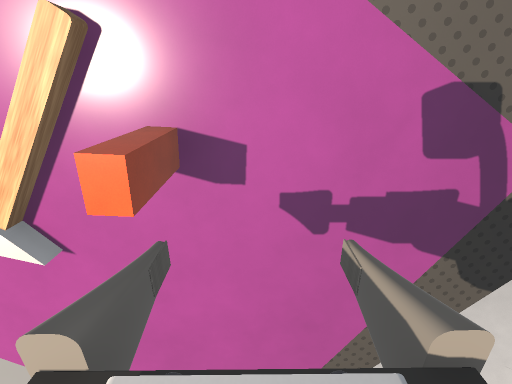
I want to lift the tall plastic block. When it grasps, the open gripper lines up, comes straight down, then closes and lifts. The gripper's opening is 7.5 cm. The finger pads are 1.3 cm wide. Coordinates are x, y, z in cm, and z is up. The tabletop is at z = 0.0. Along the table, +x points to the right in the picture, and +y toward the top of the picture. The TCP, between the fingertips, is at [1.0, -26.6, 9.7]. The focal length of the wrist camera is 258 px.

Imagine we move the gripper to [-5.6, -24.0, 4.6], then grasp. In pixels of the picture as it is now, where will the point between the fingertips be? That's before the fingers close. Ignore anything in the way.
[141, 163]

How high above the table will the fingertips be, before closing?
4.6 cm

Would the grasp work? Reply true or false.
true
